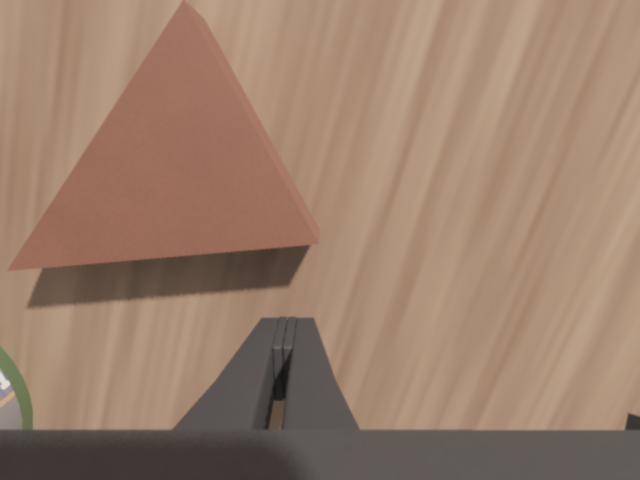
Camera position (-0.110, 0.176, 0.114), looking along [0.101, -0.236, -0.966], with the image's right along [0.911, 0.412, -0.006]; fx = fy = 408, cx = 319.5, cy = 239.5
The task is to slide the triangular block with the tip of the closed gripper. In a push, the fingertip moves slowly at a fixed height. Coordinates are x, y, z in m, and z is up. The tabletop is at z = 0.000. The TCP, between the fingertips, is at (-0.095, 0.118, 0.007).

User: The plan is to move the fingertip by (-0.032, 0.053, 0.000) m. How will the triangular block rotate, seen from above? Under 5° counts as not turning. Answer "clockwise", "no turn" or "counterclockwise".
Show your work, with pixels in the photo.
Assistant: The push goes from (288, 340) to (252, 120).
In the photo, it goes mostly up.
The center of mass is at (179, 176).
The push's line passes right of the center of mass.
Pushing up, right of the center of mass, turns it counterclockwise.
Answer: counterclockwise
